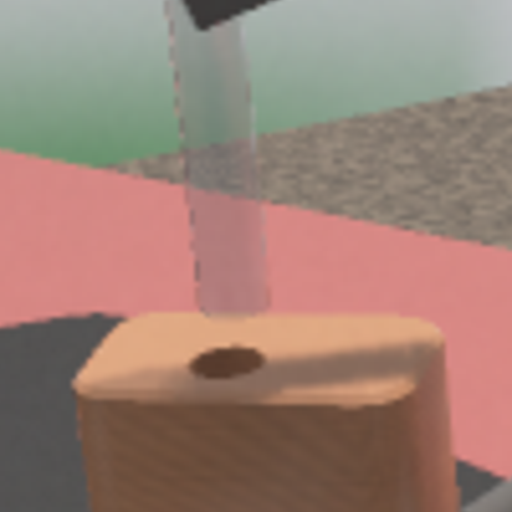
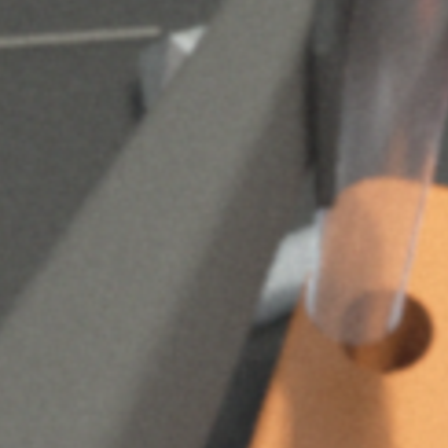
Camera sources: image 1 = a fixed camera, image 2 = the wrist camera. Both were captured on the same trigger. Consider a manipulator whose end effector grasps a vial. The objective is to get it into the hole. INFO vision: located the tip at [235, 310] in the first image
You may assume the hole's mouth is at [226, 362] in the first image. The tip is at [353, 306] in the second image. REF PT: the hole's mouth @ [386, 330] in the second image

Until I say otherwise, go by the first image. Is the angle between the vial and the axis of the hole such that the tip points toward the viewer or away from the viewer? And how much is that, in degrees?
7° toward
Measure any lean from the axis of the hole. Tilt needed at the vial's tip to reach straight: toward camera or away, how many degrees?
Away, 7°
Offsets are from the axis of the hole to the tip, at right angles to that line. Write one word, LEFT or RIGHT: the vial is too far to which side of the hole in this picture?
RIGHT
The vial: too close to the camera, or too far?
Too close
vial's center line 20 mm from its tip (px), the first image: [224, 197]
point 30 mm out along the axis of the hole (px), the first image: [207, 200]
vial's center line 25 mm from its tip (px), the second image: [373, 197]
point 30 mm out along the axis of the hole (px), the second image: [384, 206]
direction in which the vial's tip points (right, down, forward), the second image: [-0.11, 0.65, 0.75]
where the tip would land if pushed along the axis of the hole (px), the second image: [354, 350]
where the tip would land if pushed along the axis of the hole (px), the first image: [242, 371]
